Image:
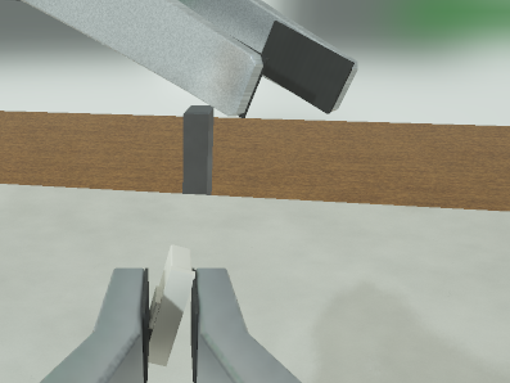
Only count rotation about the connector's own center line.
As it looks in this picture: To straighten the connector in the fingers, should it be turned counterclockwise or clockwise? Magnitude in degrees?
Counterclockwise, 15 deg

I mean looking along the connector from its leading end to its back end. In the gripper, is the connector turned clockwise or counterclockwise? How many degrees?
Counterclockwise, 15 deg

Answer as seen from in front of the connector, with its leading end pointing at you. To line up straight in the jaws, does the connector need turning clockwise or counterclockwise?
Clockwise

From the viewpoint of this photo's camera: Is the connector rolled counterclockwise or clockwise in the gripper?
Clockwise
